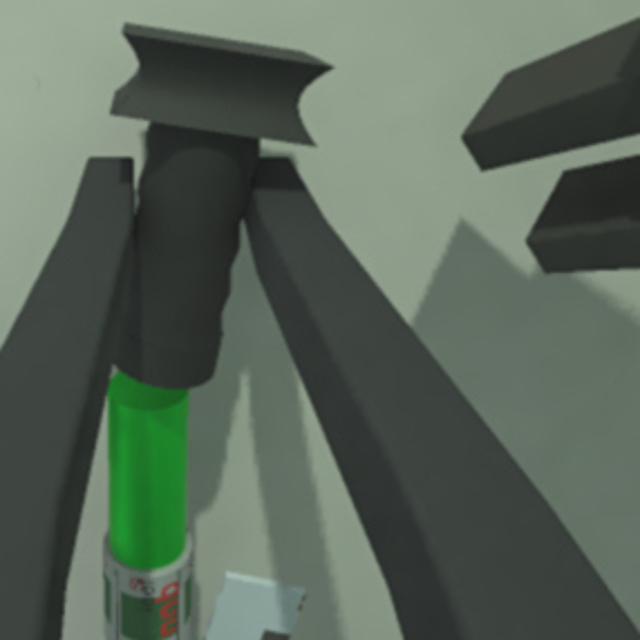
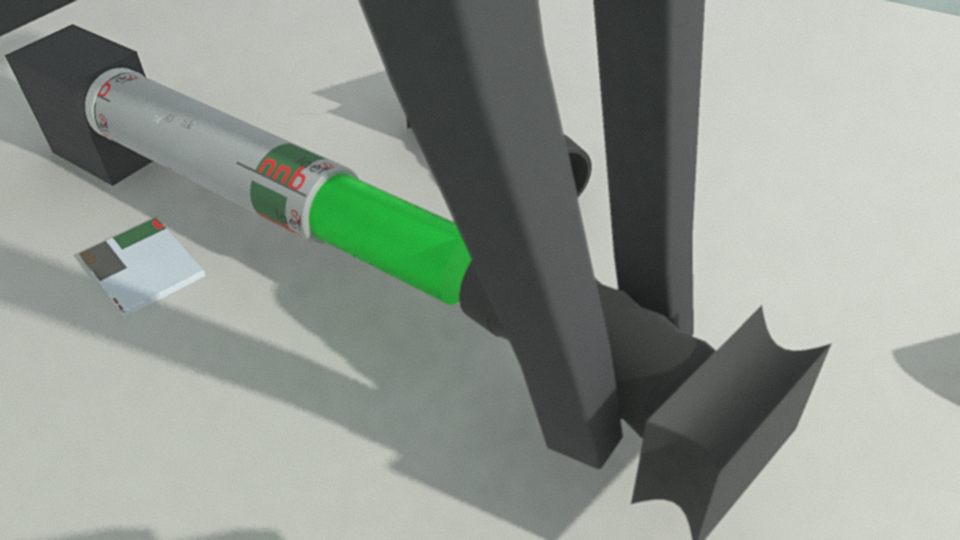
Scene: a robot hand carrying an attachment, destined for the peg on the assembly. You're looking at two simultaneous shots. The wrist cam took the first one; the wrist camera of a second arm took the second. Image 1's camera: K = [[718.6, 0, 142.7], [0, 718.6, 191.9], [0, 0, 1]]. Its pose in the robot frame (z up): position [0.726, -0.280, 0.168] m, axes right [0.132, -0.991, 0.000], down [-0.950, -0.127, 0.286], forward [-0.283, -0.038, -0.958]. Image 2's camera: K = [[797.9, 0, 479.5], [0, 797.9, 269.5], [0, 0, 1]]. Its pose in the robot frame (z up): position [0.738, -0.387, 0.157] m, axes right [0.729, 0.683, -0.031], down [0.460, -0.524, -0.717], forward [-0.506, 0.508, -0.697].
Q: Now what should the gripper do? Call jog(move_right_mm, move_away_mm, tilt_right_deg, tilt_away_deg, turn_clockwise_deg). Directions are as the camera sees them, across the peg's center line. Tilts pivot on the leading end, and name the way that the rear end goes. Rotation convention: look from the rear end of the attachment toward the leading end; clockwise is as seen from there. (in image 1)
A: jog(-3.1, 7.3, -9, 0, 0)
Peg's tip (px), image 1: (147, 386)
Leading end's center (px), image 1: (162, 359)
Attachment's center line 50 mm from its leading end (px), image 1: (204, 131)
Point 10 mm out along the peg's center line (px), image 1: (148, 347)
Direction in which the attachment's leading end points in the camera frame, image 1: [-0.16, 0.95, 0.29]
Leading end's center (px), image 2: (494, 272)
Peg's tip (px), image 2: (464, 269)
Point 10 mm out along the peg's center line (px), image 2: (498, 286)
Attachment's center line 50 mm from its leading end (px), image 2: (683, 396)
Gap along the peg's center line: 11 mm
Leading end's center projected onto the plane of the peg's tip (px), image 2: (455, 254)
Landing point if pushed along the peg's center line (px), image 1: (161, 405)
